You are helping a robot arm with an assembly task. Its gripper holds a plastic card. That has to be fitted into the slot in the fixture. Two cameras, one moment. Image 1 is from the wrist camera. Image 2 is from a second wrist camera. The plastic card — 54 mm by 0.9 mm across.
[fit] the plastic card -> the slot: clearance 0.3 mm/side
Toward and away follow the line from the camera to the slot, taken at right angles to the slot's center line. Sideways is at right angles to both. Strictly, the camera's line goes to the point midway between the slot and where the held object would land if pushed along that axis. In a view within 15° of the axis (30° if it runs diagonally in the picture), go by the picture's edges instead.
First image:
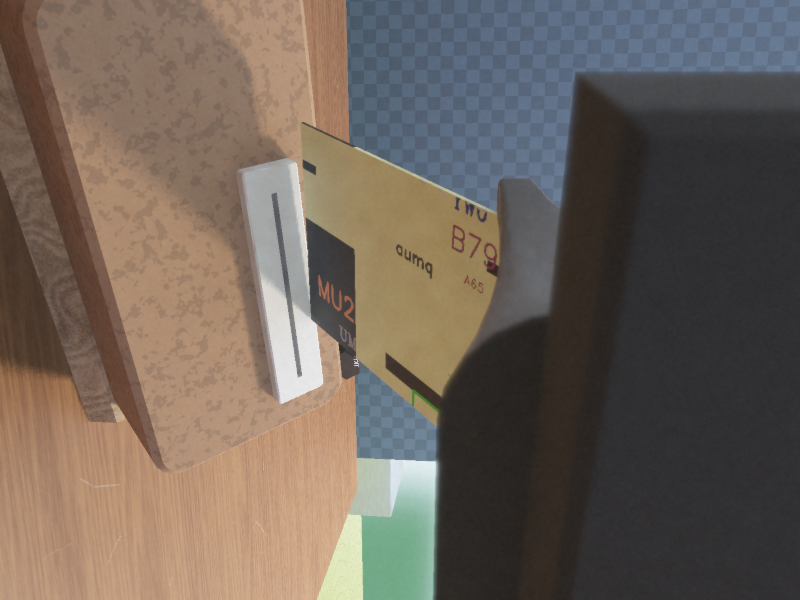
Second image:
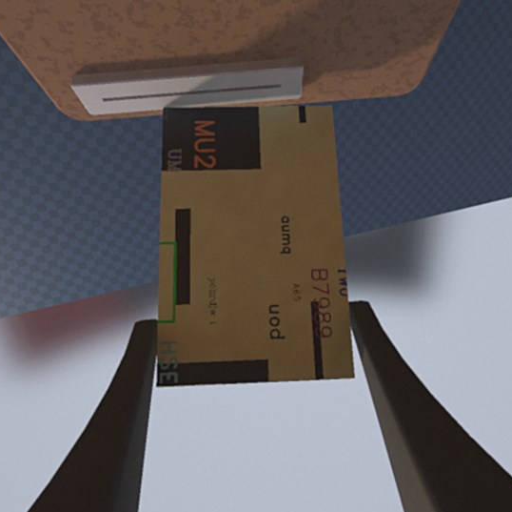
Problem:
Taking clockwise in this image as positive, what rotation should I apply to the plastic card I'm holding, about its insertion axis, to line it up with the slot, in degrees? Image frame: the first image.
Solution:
-2°
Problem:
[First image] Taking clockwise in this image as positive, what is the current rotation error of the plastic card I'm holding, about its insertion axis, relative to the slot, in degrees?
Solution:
+2°
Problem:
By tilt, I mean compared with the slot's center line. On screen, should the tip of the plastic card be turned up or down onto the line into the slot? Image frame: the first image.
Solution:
down
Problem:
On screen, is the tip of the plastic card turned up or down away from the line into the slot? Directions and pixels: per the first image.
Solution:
up
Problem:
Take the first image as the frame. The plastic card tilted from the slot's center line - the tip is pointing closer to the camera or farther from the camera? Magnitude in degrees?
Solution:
closer, 2 deg
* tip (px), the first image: [307, 228]
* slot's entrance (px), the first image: [288, 292]
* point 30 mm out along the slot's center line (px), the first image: [351, 339]
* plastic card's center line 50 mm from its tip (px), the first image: [432, 313]
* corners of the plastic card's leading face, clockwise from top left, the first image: [300, 128], [303, 127], [313, 313], [310, 314]
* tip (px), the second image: [248, 106]
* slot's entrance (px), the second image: [192, 92]
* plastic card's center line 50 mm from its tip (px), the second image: [253, 256]
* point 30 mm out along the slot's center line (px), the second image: [197, 182]
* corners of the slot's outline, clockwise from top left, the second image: [104, 98], [278, 84], [278, 87], [106, 101]
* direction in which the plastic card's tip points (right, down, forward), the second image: [-0.04, -0.97, 0.25]
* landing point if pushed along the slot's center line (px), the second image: [248, 102]
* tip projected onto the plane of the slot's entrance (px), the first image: [304, 226]
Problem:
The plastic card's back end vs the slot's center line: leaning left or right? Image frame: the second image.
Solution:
left
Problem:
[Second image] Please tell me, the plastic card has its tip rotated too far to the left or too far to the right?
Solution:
Too far to the right.
